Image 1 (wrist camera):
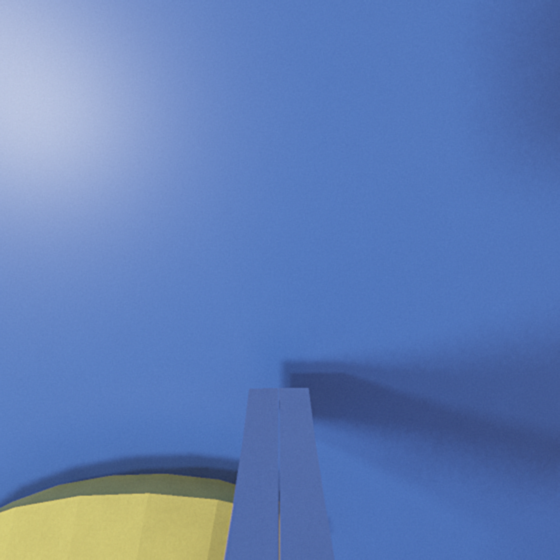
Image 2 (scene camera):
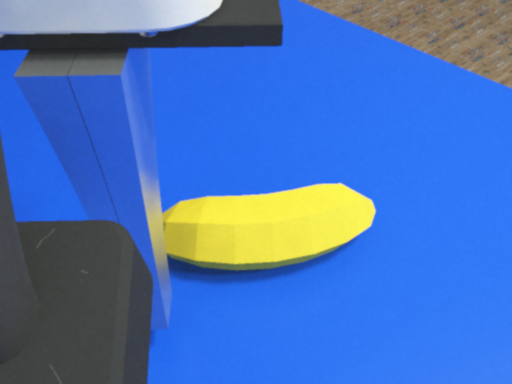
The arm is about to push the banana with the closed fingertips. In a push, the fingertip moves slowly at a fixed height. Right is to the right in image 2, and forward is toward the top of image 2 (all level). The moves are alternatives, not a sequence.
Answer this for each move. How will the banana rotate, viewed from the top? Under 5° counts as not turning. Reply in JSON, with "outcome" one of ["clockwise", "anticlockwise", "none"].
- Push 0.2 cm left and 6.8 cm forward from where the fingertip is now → {"outcome": "clockwise"}
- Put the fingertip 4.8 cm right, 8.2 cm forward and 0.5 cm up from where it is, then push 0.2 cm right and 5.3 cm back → {"outcome": "clockwise"}
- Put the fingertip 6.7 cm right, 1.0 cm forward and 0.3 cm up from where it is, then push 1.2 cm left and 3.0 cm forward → {"outcome": "anticlockwise"}
